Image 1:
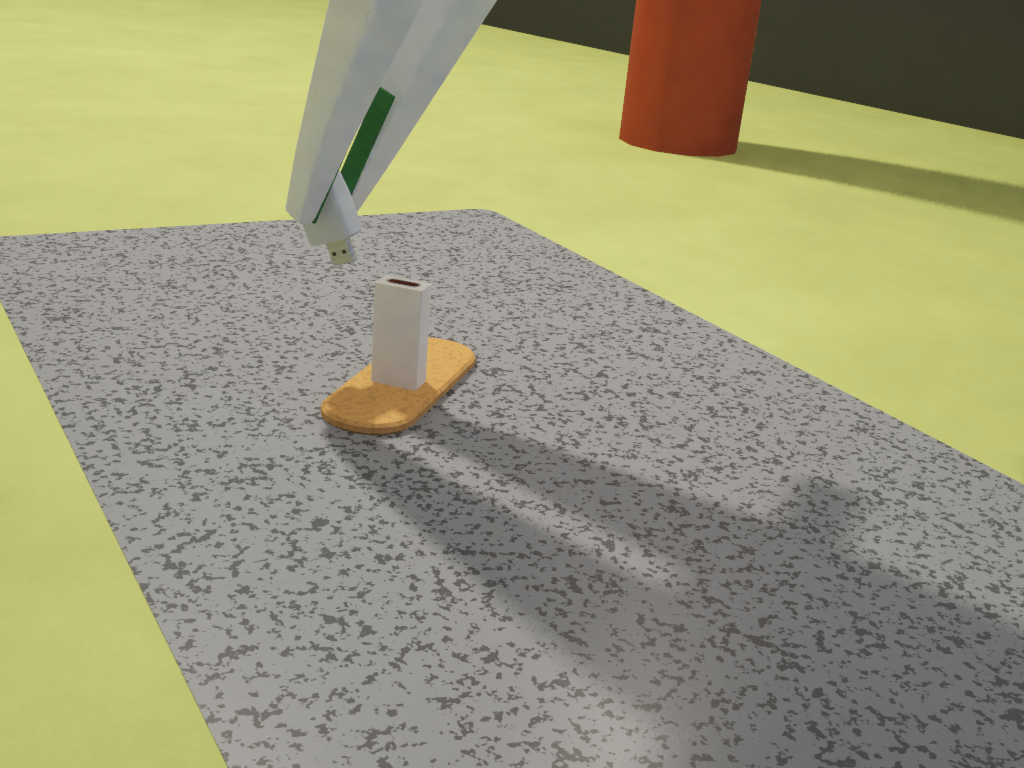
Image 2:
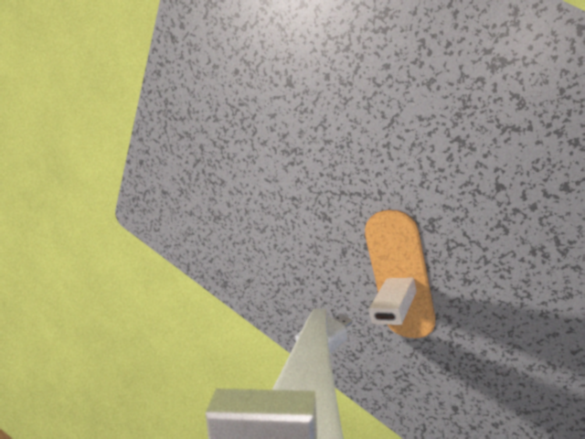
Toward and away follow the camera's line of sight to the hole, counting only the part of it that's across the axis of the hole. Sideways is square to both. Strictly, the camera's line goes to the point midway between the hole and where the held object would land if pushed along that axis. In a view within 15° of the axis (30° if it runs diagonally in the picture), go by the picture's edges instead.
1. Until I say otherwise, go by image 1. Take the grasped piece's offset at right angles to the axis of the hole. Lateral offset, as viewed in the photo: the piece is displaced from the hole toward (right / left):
Left
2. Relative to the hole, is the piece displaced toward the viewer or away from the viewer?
Away from the viewer
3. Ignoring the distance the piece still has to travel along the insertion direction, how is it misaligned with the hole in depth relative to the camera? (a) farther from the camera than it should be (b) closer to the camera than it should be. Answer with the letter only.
a
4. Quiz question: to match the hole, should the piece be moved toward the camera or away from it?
Toward it
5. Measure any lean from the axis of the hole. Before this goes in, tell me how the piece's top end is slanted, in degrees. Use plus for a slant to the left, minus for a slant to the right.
+22°
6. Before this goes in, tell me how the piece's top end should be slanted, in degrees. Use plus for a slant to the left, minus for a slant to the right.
-22°
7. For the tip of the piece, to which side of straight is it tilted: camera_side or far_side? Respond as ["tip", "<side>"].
["tip", "camera_side"]
